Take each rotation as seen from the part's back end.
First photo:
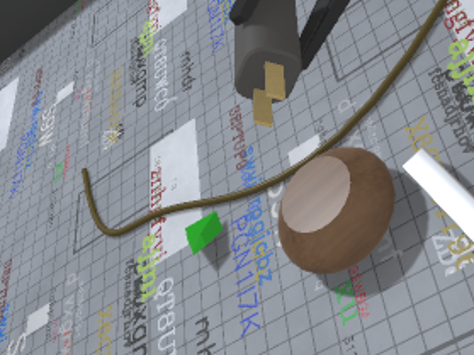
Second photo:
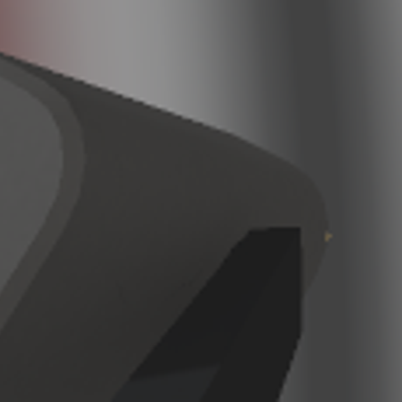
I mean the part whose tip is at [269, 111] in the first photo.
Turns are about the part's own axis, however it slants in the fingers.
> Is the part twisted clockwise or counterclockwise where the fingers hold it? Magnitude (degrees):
27.3° clockwise
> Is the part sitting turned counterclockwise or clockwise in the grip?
clockwise
